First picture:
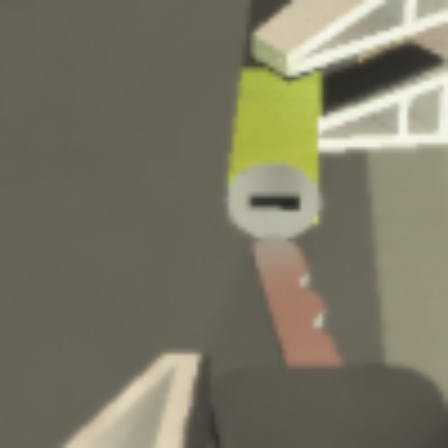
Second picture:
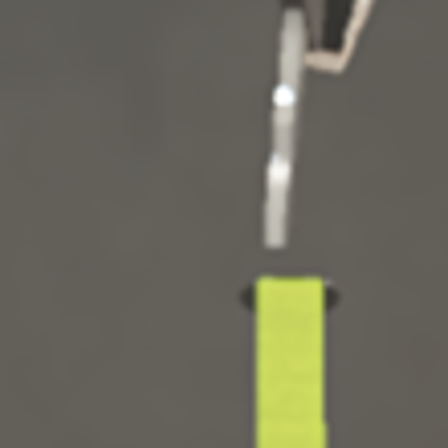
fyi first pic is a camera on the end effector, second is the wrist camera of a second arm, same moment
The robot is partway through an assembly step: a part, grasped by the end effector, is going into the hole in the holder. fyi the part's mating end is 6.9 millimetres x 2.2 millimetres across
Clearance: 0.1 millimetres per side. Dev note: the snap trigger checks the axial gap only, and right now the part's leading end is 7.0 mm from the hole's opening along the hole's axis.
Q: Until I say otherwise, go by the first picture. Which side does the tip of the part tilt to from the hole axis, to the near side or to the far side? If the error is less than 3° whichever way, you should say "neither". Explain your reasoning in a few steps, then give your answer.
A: Tip at (272,241)
30 mm back along its center line: (316,373)
If it were straight, that would be at (262,394)
The difference has a component of 19.6 px to the near side
At about 6.31 px/mm, that's 19.6 / 6.31 = 3.1 mm
Its rear end leans asin(3.1 / 30) = 6° that way, so its tip points to the far side
=> Far side
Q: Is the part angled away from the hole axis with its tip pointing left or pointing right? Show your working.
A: Tip at (272,241)
30 mm back along its center line: (316,373)
If it were straight, that would be at (262,394)
The difference has a component of 52.1 px right
At about 8.62 px/mm, that's 52.1 / 8.62 = 6.0 mm
Its rear end leans asin(6.0 / 30) = 12° that way, so its tip points left
=> Left
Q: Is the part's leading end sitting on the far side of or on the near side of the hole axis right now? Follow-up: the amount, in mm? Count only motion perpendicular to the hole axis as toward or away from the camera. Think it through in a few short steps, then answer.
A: The first picture: tip at (272,241), hole at (273,201)
The second picture: tip at (275,248), hole at (289,298)
Let g be the gap along the axis, d the offset away from the first picture's camera, and s the offset to the right in the first picture
s ≈ 0.2 mm
In the first picture it looks 5.4 mm out along the axis: 0.57 g + 0.82 d = 5.4
In the second picture it looks 6.4 mm out along the axis: 0.91 g - 0.02 d + 0.41 s = 6.4
Solving: g = 7.0 mm, d = 1.7 mm
=> 1.7 mm to the far side
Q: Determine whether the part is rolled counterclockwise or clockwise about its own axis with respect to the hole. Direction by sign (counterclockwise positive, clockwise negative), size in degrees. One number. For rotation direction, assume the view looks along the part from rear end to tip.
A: -7
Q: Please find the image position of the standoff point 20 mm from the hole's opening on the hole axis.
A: (267,291)
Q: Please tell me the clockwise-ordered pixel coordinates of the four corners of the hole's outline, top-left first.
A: (247,194), (299,195), (299,209), (248,208)
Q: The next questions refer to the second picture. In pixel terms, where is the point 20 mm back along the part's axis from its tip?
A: (289,98)
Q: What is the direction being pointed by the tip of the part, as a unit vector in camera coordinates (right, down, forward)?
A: [-0.09, 0.99, -0.08]
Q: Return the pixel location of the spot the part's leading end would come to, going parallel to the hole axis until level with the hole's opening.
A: (275,298)
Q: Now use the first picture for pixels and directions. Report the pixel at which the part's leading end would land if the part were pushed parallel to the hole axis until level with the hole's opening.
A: (274,212)
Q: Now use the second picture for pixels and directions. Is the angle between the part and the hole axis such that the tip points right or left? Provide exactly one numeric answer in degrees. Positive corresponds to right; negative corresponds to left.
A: -5
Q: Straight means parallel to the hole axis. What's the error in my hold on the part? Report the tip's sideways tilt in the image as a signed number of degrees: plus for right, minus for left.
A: -5°
